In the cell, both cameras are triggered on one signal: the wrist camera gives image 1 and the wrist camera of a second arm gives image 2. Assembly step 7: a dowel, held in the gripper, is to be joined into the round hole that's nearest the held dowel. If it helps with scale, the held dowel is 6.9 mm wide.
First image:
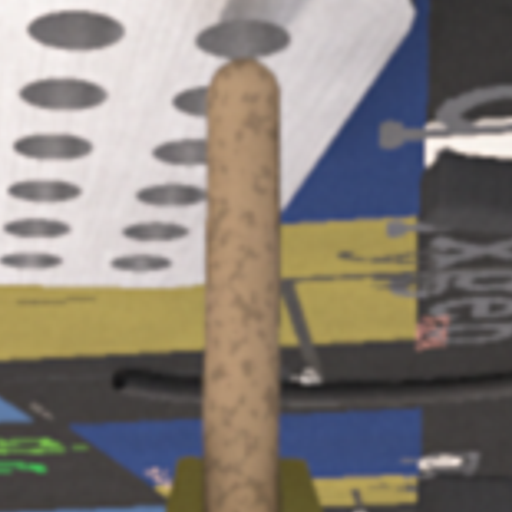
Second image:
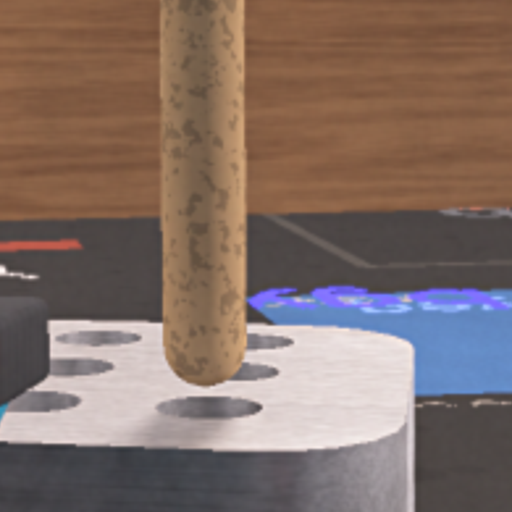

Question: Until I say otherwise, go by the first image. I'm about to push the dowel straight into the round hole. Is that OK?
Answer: No. Swing the dowel's tail end 2.2° to the right, pivoting on its tip. Then push it straight in.
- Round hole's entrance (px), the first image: [243, 40]
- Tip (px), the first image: [244, 61]
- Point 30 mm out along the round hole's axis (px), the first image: [253, 359]
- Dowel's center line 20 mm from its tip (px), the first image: [242, 272]
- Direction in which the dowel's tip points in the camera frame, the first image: [0.01, -1.00, 0.09]
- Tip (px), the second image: [205, 385]
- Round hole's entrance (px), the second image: [209, 407]
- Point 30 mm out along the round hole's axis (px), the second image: [206, 46]
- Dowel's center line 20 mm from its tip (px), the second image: [202, 145]
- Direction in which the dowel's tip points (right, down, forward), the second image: [0.01, 1.00, 0.06]
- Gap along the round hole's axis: 2 mm
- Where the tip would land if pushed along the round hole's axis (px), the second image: [205, 407]
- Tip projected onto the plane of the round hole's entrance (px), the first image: [243, 41]
